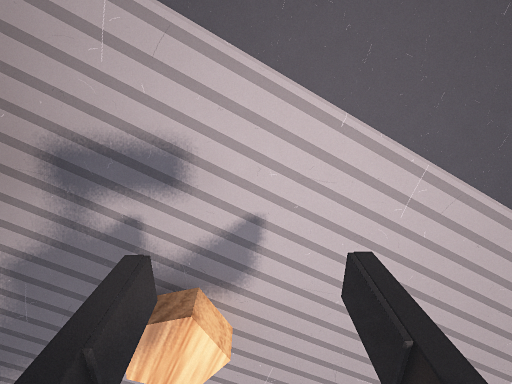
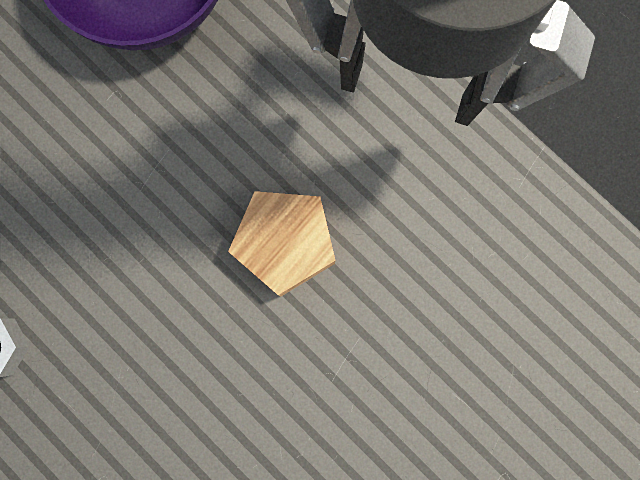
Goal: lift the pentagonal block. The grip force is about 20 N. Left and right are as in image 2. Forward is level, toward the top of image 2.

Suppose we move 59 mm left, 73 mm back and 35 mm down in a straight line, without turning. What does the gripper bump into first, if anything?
Nothing
